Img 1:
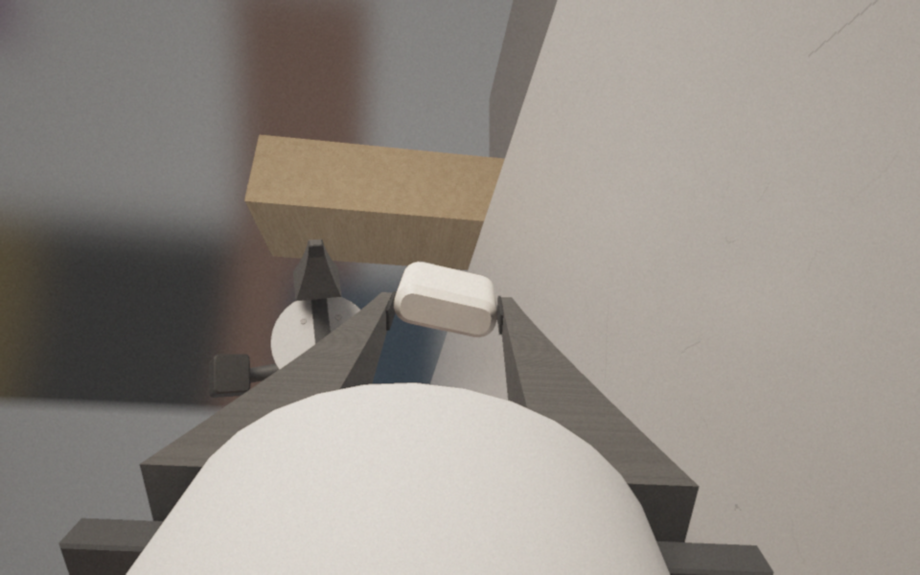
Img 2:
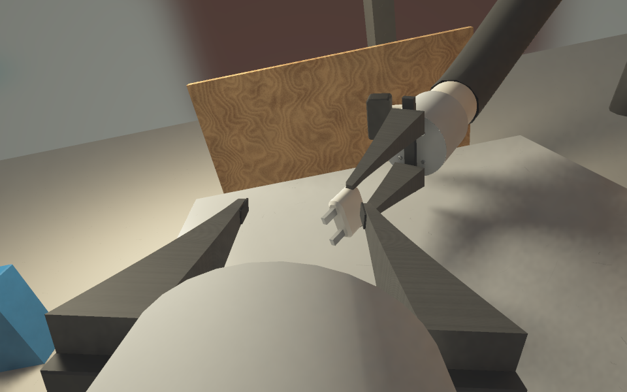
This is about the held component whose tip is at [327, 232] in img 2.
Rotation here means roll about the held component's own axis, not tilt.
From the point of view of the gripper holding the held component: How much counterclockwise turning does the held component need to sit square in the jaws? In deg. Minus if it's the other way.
11
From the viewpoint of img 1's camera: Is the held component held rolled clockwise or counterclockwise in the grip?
clockwise
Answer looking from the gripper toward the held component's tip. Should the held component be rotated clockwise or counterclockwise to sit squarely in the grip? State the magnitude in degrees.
counterclockwise, 11°
